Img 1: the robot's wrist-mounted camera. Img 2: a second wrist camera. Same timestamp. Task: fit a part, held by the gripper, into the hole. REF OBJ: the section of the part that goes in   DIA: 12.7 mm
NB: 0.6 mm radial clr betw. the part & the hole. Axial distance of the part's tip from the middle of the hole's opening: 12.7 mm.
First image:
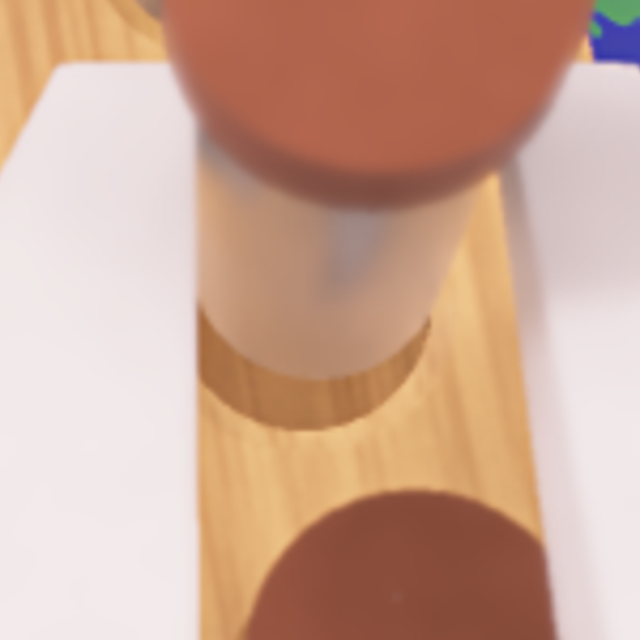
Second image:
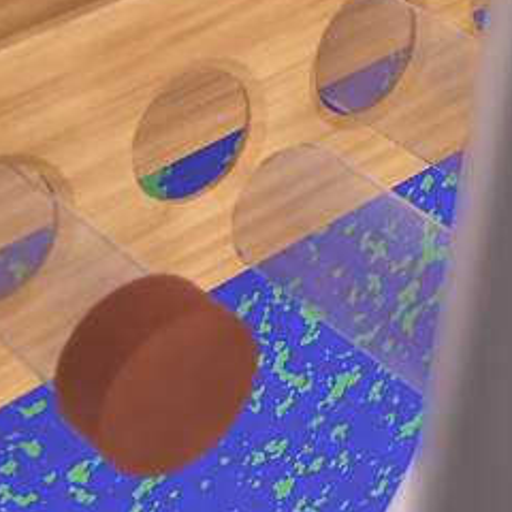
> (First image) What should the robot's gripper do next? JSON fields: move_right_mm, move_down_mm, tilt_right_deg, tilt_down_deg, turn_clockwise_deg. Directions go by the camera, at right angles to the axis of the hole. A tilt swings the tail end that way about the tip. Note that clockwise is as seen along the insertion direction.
{"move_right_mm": -0.1, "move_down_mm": -0.5, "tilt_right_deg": 0, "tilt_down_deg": 0, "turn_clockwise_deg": 0}
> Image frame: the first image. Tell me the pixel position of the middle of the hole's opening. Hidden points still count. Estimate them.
[303, 300]
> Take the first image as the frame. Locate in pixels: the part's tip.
[315, 257]
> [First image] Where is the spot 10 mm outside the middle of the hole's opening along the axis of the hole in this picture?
[310, 259]
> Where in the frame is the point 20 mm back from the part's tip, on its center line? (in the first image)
[337, 155]
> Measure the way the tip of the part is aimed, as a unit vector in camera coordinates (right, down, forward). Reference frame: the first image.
[0.01, 0.27, 0.96]
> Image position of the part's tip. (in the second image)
[281, 203]
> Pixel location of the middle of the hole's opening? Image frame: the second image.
[198, 140]
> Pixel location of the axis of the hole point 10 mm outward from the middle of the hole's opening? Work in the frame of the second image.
[266, 187]
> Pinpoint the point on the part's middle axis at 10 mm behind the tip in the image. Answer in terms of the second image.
[356, 255]
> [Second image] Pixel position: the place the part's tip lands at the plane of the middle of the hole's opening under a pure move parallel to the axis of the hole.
[194, 143]
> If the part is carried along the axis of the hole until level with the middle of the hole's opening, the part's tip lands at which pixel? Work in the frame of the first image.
[305, 309]
